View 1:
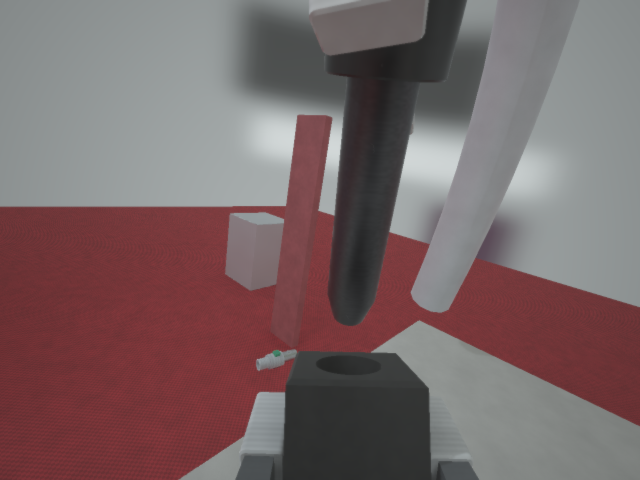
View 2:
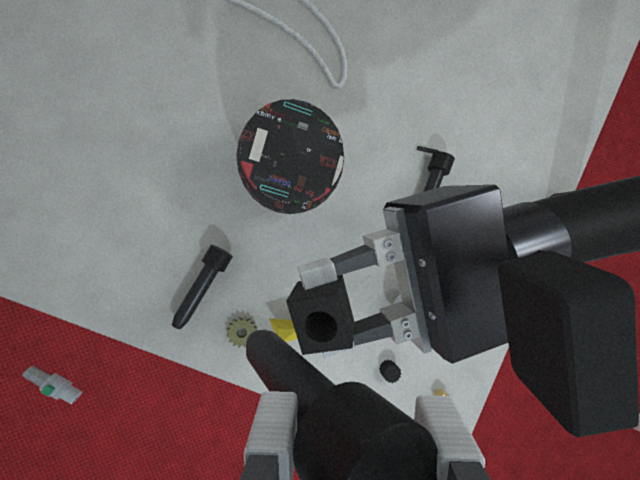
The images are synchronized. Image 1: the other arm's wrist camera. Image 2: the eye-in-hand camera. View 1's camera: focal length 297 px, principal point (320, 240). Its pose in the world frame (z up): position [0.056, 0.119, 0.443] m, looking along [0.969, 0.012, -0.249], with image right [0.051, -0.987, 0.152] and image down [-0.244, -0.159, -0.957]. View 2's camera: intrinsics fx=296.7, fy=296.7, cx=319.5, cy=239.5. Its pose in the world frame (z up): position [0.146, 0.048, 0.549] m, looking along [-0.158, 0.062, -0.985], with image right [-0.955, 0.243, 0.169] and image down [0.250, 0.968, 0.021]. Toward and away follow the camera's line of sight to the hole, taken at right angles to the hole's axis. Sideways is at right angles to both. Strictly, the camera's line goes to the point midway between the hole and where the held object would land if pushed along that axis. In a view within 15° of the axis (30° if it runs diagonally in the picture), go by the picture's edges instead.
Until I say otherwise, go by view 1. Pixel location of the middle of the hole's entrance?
(348, 364)

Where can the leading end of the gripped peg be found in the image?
(348, 313)

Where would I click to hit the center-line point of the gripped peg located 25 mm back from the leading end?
(355, 264)

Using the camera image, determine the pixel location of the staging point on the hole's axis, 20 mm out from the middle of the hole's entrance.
(348, 294)

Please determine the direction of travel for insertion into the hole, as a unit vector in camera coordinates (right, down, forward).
[-0.02, 0.99, -0.12]

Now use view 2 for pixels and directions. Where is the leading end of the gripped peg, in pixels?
(257, 341)

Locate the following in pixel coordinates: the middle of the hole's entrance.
(320, 327)

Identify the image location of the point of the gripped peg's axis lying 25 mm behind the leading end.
(272, 358)

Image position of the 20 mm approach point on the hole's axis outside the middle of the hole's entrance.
(314, 348)

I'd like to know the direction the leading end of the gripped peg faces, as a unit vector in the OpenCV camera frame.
[-0.47, -0.01, 0.88]

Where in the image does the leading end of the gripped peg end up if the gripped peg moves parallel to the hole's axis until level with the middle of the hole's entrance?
(264, 331)

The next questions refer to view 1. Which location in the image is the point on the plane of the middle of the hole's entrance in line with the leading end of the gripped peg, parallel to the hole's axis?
(348, 340)

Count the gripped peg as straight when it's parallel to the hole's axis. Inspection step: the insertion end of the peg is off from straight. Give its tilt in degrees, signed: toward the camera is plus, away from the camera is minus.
-39°

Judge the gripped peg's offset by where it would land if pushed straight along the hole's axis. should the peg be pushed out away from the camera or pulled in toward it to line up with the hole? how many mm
pulled in toward the camera, 33.4 mm

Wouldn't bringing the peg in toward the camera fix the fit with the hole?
Yes

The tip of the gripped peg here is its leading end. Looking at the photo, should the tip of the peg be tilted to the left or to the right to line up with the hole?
To the right.

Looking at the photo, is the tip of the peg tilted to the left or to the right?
To the left.

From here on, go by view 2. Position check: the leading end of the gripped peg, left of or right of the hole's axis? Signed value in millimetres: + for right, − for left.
-28.0

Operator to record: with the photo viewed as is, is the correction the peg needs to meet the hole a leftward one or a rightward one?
Rightward
